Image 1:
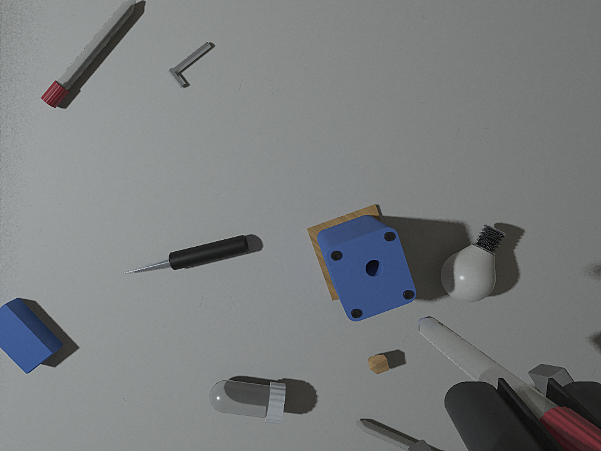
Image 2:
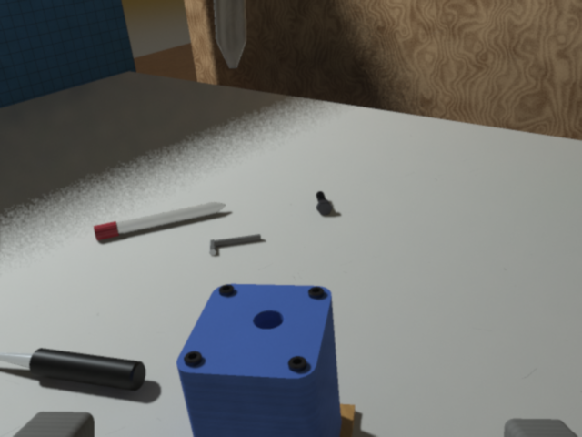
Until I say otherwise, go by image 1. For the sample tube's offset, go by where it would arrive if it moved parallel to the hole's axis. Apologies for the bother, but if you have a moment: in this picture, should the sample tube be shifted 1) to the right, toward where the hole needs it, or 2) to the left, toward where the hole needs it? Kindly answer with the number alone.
1

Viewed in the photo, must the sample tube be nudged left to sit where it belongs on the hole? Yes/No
No

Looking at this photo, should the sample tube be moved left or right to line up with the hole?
It should be moved right.

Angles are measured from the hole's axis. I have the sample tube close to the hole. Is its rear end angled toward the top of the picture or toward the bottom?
Top

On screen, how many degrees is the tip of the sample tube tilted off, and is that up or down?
3°, down

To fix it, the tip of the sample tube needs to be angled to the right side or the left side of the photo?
It needs to be angled to the right side.

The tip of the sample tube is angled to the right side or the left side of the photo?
It is angled to the left side.
